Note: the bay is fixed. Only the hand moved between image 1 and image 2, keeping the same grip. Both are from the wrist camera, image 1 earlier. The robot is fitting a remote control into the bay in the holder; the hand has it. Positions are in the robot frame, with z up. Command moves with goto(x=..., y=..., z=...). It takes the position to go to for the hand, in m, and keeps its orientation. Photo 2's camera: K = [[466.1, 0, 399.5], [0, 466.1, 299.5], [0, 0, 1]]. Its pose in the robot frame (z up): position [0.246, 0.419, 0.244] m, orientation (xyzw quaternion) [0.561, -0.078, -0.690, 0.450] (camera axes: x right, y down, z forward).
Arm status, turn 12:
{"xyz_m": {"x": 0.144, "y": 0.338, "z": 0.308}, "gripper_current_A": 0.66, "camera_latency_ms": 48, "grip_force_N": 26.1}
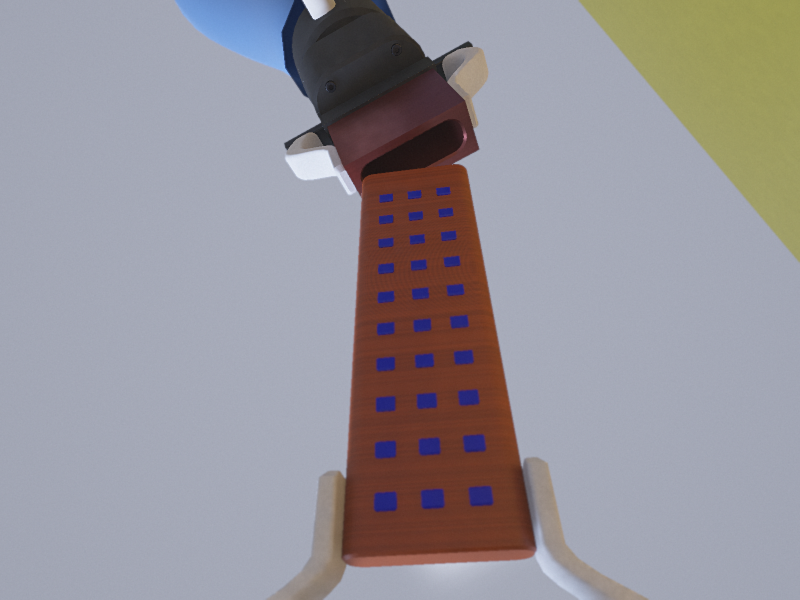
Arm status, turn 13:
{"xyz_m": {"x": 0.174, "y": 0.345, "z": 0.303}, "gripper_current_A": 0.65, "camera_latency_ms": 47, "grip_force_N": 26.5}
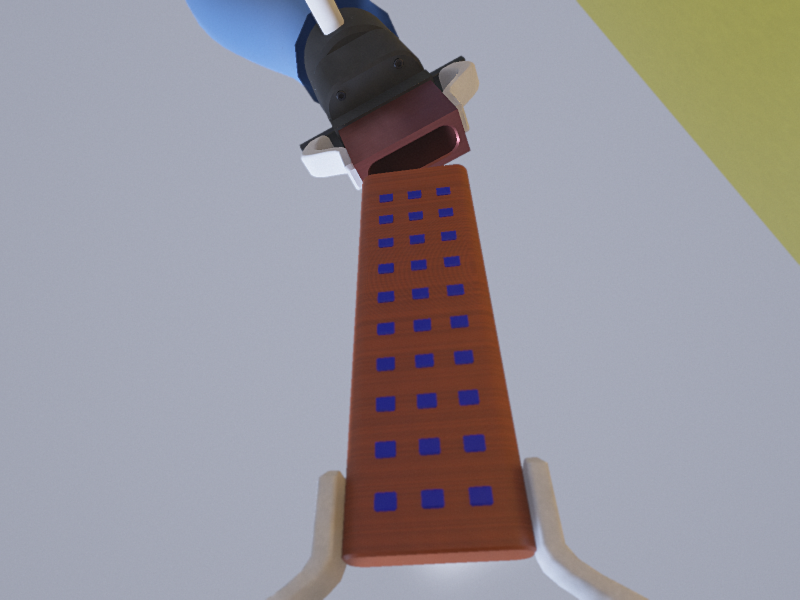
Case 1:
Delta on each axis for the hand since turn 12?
{"x": 0.030, "y": 0.007, "z": -0.005}

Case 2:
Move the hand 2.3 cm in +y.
goto(x=0.174, y=0.368, z=0.303)
